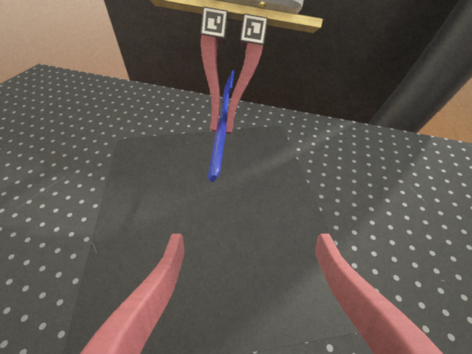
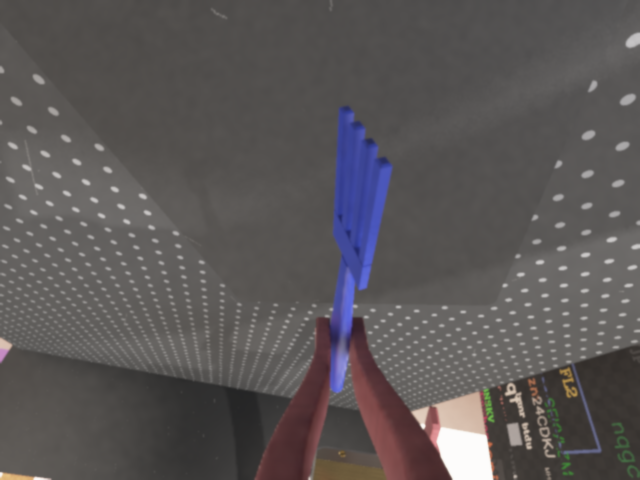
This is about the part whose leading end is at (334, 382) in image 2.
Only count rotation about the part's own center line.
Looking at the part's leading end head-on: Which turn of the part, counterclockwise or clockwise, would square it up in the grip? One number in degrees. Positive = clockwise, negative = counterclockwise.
-18
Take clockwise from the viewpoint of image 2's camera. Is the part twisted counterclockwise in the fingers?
Yes
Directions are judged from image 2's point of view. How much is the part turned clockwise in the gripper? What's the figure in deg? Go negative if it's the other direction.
-18
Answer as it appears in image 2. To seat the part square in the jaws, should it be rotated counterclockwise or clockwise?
Clockwise
